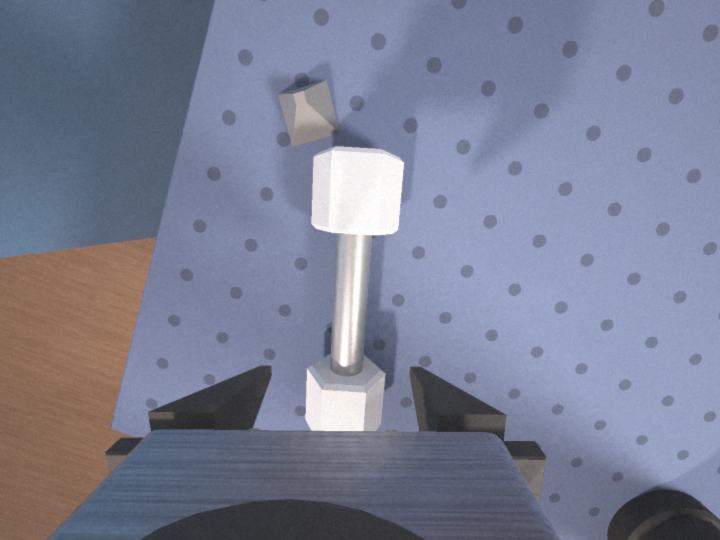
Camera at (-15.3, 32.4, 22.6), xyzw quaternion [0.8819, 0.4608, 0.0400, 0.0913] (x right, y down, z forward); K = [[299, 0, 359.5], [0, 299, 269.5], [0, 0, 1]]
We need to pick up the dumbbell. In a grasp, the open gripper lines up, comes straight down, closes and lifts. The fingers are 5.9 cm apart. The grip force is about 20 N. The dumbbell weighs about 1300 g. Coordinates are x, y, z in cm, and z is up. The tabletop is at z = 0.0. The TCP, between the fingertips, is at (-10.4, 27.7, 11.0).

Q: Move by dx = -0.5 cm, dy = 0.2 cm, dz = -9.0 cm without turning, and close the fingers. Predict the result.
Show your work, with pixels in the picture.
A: Open fingertips: (307, 297) and (389, 298)
Their height above the table: 2.0 cm
Way in: clear.
The fingers overlap it by 1.7 cm from their tips.
Width at the pads: 2.4 cm
Once gripped, the pads press on it head-on.
Weight: about 1300 g
Center of mass: (350, 302), 0.2 cm horizontally from the middle of where it's gripped
The pads can hold that.
Answer: It's held firmly, and lifts cleanly.

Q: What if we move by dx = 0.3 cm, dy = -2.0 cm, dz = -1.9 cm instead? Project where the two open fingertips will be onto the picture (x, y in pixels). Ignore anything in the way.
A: (256, 375) and (374, 376)

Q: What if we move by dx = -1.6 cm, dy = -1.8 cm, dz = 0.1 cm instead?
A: (214, 364) and (353, 365)

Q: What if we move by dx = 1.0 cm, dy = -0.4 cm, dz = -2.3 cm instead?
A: (291, 365) and (407, 366)

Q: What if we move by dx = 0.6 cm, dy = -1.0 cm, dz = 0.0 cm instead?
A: (260, 392) and (396, 393)

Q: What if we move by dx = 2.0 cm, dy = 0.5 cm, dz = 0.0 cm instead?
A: (308, 398) and (444, 399)

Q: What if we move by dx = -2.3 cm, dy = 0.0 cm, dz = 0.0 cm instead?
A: (237, 329) and (379, 329)

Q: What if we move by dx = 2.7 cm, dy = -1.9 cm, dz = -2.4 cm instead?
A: (288, 403) and (399, 404)

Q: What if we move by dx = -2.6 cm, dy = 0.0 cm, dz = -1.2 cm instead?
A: (244, 313) and (374, 313)
